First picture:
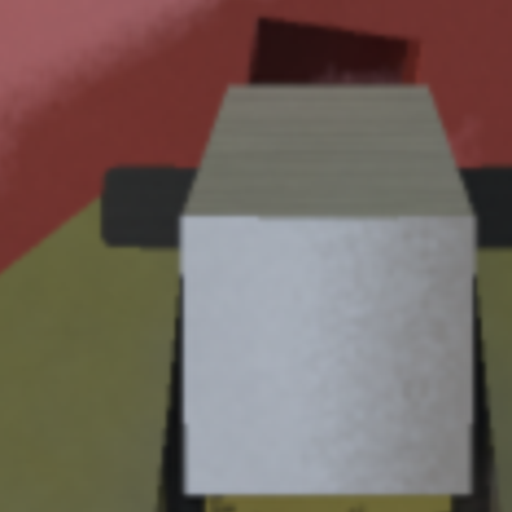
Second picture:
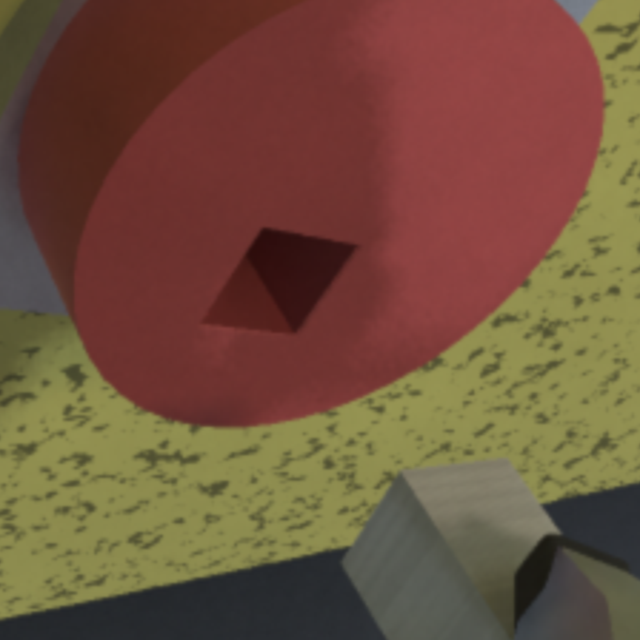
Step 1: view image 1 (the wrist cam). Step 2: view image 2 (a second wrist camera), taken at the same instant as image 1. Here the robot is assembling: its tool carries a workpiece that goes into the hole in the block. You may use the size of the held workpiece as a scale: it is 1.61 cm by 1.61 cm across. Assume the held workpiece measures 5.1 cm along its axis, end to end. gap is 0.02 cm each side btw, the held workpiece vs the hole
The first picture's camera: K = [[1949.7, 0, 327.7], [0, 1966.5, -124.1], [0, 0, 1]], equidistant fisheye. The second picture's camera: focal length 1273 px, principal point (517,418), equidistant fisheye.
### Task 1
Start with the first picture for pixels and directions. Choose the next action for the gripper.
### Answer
Twist the workpiece 9 degrees clockwise, as seen from its rear end. Then push it straight in.
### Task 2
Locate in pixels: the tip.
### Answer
(328,184)
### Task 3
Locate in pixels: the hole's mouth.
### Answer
(328,110)
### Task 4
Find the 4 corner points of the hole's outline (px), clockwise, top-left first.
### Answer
(259,17), (421,42), (396,202), (235,178)
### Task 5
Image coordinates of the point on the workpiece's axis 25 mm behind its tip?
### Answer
(328,254)
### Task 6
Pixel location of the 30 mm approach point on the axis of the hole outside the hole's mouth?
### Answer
(328,165)
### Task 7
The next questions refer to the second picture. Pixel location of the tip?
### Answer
(424,510)
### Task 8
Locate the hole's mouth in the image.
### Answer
(280,285)
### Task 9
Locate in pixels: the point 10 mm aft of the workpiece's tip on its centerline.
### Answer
(467,577)
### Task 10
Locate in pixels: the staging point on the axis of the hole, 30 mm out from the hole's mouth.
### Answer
(388,455)
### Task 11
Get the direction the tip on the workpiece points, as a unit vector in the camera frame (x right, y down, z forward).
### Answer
[-0.52, -0.72, 0.46]
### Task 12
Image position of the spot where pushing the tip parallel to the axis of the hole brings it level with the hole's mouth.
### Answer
(281,285)
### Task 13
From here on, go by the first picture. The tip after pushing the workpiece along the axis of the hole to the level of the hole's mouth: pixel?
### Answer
(328,110)
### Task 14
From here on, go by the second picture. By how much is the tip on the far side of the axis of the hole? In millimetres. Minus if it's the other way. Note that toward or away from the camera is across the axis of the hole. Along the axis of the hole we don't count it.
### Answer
0
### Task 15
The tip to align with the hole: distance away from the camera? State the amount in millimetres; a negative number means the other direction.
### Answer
0
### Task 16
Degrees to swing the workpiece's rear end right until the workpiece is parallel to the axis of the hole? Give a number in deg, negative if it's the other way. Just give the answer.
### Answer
0
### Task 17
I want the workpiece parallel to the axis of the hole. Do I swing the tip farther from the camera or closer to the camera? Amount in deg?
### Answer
0 degrees
